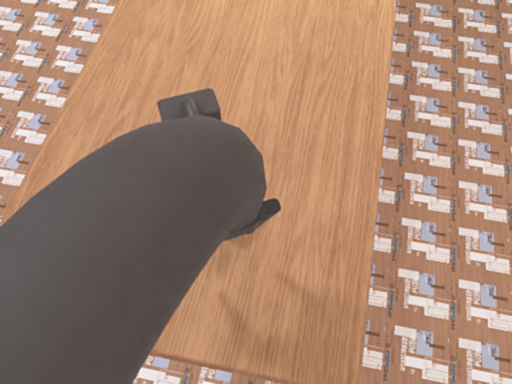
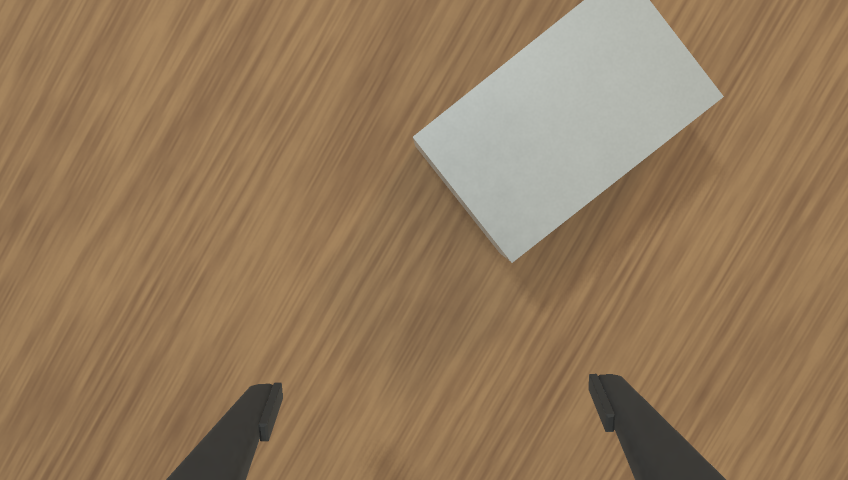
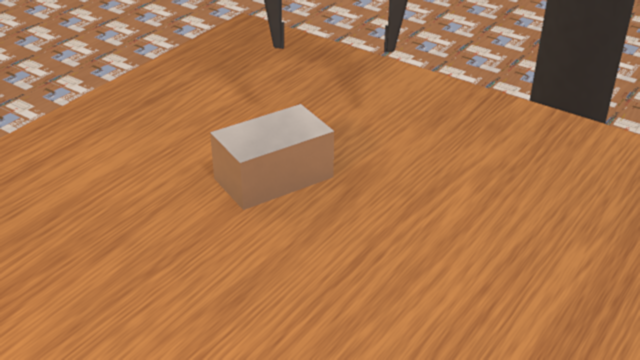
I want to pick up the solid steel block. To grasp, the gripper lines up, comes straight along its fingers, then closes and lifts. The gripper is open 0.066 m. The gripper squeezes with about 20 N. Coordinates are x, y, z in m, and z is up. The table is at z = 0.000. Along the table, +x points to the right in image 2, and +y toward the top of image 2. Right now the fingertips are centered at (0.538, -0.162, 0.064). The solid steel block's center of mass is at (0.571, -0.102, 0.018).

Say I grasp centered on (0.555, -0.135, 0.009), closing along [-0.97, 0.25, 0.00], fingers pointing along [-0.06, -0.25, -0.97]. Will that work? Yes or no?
No
